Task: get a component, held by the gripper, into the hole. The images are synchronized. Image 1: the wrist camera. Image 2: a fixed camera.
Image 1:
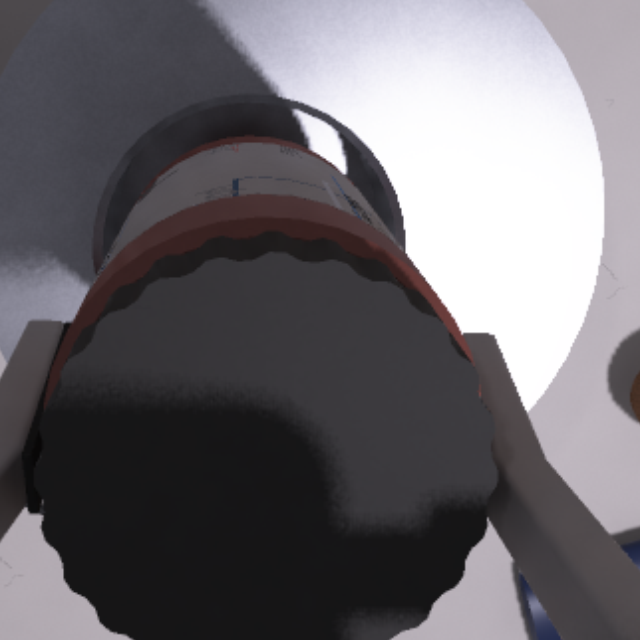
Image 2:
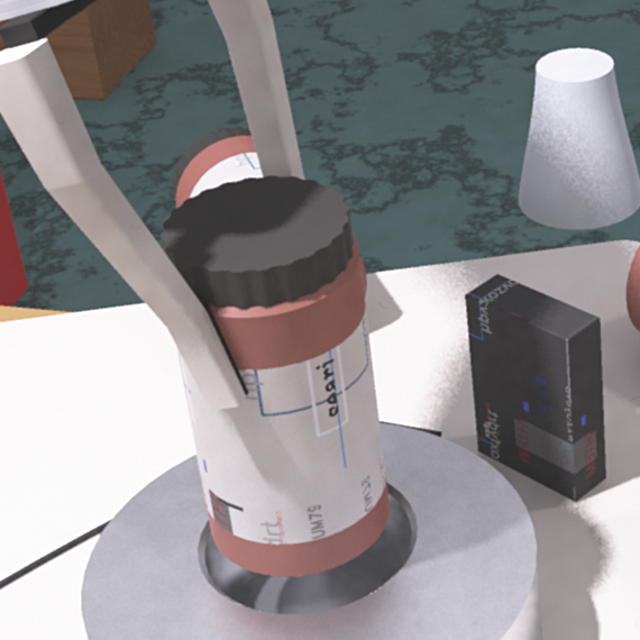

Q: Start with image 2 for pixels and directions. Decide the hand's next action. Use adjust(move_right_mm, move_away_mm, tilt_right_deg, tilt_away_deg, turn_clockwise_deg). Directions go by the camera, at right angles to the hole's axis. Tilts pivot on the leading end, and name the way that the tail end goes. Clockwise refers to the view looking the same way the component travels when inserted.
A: adjust(1.2, -0.7, 0, 0, 0)
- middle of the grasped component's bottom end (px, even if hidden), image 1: (251, 264)
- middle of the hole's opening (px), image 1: (251, 251)
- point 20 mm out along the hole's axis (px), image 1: (253, 272)
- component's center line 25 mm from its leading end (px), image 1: (254, 292)
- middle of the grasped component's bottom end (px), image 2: (301, 519)
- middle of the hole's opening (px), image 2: (307, 536)
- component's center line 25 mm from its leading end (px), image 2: (291, 457)
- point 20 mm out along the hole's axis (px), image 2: (300, 488)
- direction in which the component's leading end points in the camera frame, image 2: [0.08, 0.86, 0.51]
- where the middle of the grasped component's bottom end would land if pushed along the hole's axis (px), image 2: (303, 536)
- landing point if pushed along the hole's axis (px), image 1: (251, 257)
